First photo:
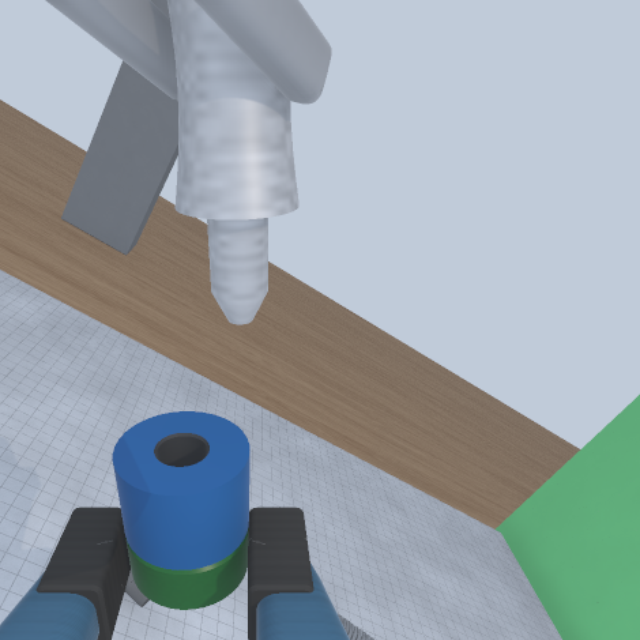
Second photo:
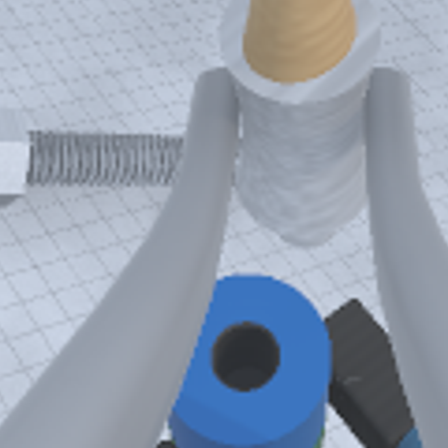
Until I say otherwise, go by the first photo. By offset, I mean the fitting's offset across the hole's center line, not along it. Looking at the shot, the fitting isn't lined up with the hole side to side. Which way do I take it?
Left
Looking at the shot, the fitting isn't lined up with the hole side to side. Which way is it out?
Right
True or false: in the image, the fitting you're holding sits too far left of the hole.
False
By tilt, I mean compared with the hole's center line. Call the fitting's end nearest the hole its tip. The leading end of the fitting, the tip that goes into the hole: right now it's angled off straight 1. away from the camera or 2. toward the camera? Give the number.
2
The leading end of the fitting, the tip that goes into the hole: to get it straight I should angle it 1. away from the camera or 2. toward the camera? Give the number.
1
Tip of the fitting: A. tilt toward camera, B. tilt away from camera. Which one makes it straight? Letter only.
B
